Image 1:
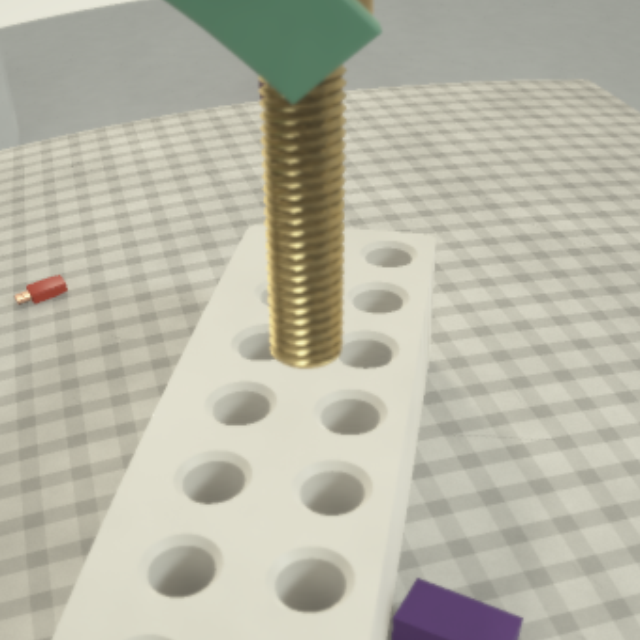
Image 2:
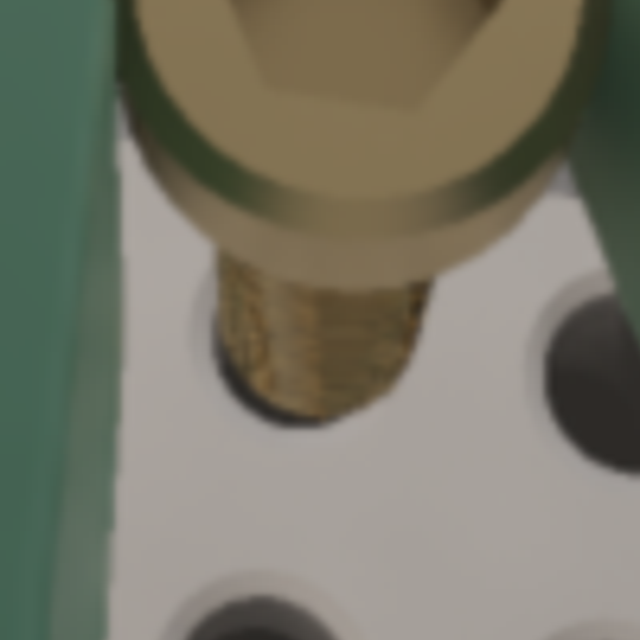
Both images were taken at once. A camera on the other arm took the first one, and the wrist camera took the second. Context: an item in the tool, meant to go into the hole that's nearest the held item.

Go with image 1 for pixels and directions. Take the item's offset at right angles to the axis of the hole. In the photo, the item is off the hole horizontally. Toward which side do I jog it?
The right side
